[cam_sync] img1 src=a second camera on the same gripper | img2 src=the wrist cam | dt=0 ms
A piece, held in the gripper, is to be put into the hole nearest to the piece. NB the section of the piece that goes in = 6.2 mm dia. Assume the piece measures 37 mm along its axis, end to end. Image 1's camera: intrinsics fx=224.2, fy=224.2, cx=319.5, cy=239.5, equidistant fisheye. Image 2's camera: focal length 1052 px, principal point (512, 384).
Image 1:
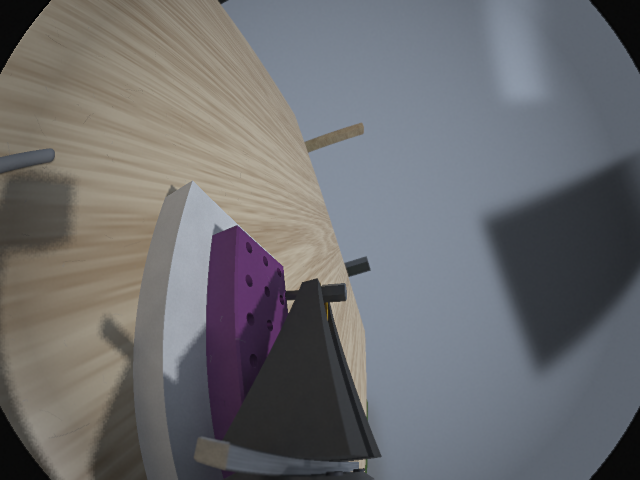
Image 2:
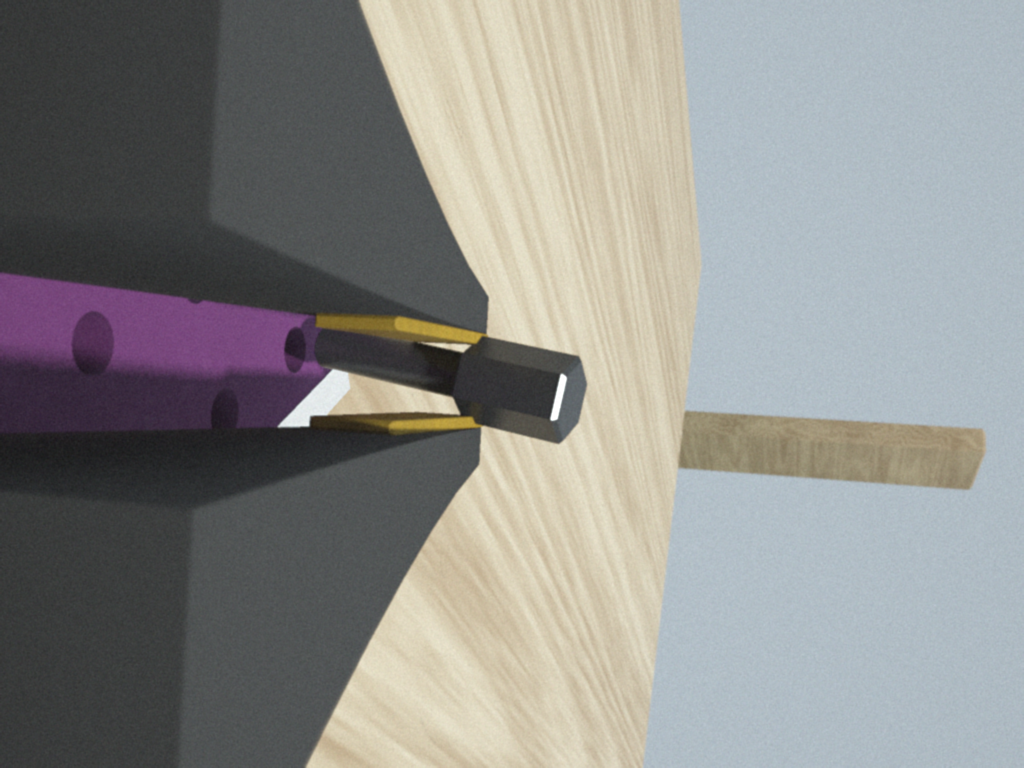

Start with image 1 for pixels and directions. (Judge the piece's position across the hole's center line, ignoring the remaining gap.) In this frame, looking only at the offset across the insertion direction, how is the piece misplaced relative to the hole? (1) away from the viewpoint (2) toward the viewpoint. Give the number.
1

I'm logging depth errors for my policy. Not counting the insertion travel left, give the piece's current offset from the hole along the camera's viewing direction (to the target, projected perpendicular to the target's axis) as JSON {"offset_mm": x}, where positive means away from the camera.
{"offset_mm": 0.7}

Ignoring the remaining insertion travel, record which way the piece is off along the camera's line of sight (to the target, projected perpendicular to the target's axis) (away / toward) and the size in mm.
Away, 0.7 mm

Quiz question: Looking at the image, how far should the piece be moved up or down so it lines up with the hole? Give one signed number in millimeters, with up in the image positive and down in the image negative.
-1.9 mm

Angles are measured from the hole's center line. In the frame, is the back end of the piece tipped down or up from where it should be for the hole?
down

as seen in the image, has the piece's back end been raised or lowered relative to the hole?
it's been lowered.
